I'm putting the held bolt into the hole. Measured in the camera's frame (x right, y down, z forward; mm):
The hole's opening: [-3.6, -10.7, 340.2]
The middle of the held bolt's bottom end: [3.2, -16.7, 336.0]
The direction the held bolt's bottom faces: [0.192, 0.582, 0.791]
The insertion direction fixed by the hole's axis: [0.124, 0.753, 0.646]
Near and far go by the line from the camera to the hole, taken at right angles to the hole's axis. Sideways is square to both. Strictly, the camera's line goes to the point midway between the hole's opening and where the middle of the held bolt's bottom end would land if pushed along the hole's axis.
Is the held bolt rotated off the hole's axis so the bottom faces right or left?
right
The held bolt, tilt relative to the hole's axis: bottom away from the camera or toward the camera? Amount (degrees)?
away, 12 degrees
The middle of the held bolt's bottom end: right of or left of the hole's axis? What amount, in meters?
right, 0.0077 m
